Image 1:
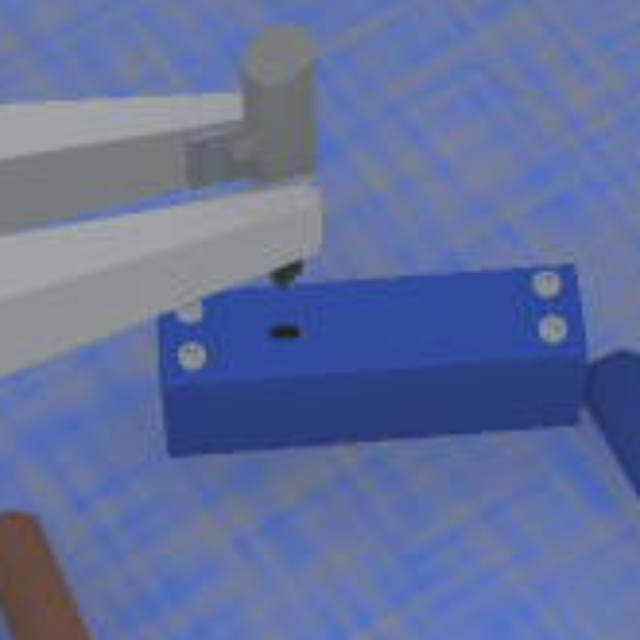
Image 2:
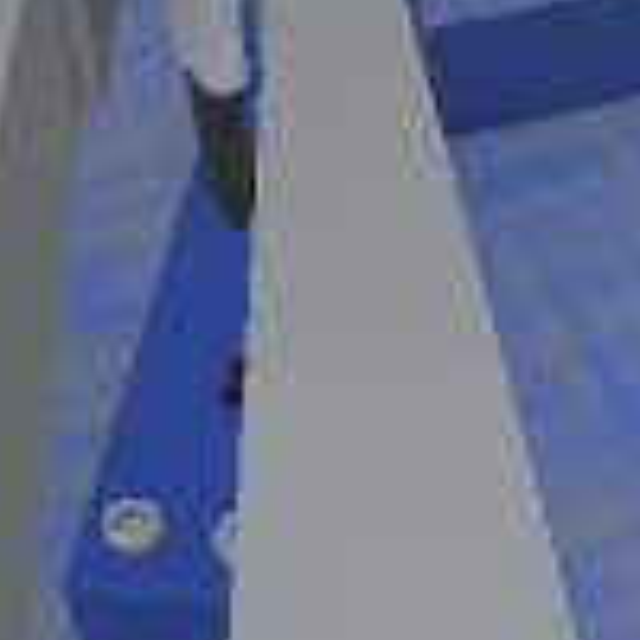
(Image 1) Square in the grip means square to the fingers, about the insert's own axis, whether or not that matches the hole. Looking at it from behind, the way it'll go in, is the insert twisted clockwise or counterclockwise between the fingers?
counterclockwise

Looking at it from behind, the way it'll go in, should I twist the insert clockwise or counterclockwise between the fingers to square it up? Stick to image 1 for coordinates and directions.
clockwise

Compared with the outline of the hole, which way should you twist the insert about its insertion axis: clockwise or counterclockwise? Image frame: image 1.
Twist it clockwise.

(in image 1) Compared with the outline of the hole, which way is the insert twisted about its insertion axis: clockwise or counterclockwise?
It's twisted counterclockwise.

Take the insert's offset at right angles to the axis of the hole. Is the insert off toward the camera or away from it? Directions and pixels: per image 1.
toward

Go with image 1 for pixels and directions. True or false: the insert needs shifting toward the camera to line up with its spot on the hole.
False
